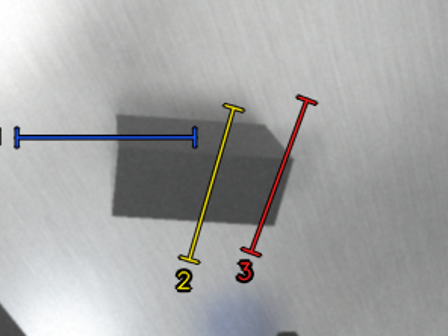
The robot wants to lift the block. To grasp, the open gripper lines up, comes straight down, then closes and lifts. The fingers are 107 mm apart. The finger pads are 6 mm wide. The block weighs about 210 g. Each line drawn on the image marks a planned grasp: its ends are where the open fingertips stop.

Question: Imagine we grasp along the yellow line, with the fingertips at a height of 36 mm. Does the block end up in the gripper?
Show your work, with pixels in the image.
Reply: Open fingertips: [189, 259] and [233, 107]
Way in: clear.
The fingers overlap it by 19 mm from their tips.
Width at the pads: 43 mm
Once gripped, the pads press on it head-on.
Weight: about 210 g
Center of mass: [192, 168], 12 mm horizontally from the middle of where it's gripped
The pads can hold that.
Answer: Yes.
